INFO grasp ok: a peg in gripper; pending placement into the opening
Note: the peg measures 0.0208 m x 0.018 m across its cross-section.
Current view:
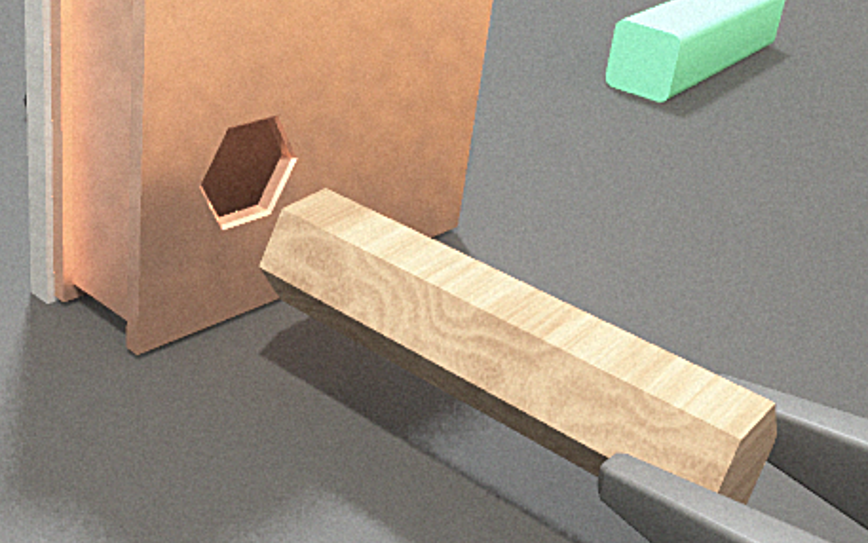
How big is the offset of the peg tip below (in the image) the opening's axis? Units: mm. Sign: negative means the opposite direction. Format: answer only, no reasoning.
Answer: 6.6

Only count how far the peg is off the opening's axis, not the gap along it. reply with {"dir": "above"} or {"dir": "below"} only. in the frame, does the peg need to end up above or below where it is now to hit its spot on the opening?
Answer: {"dir": "above"}

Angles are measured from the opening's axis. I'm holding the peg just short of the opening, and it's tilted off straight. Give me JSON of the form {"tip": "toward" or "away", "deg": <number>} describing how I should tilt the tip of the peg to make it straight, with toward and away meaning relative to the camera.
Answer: {"tip": "away", "deg": 2.4}

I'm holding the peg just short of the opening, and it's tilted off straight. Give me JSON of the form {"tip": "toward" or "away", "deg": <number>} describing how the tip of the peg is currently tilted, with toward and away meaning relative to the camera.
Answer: {"tip": "toward", "deg": 2.4}

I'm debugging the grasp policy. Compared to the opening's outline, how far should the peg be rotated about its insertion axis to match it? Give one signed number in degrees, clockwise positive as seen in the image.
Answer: 4.7°
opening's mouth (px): (250, 172)
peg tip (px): (302, 244)
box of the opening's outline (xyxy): [205, 120, 291, 224]
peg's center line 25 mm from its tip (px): (415, 302)
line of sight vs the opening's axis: 47.8°
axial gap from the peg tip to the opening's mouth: 18.3 mm
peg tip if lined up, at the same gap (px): (320, 210)
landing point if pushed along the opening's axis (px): (233, 204)
